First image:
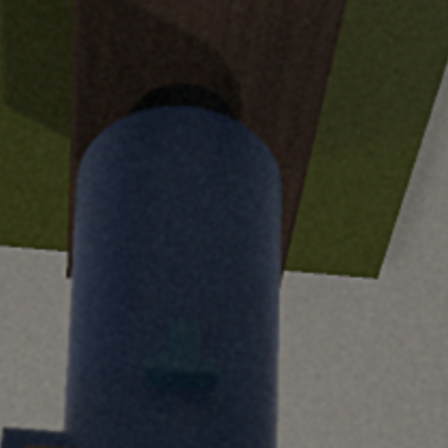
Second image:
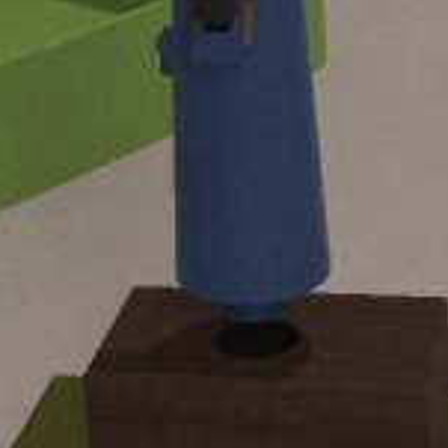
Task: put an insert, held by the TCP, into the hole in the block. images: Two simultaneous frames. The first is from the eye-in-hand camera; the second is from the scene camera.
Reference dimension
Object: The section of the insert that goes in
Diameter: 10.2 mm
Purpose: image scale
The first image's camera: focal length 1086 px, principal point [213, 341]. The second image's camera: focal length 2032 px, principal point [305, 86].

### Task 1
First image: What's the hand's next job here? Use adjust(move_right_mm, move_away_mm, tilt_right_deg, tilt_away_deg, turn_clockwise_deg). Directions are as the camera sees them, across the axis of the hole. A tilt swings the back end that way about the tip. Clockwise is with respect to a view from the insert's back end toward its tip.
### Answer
adjust(0.1, -0.1, 0, 0, 0)
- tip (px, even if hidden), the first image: [180, 157]
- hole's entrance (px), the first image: [181, 130]
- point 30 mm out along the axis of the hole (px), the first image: [175, 326]
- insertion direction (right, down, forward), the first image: [0.00, -0.74, 0.68]
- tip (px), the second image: [255, 306]
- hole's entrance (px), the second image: [257, 337]
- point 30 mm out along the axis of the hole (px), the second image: [245, 137]
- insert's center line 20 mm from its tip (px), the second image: [248, 173]
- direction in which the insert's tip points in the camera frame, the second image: [0.04, 0.94, 0.35]
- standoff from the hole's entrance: 4.8 mm
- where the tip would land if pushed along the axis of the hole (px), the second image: [257, 337]
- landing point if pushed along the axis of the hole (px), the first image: [181, 130]

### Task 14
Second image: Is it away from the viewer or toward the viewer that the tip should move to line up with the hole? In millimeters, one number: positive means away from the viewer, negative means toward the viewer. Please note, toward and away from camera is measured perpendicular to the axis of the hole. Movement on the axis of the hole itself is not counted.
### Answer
+0.1
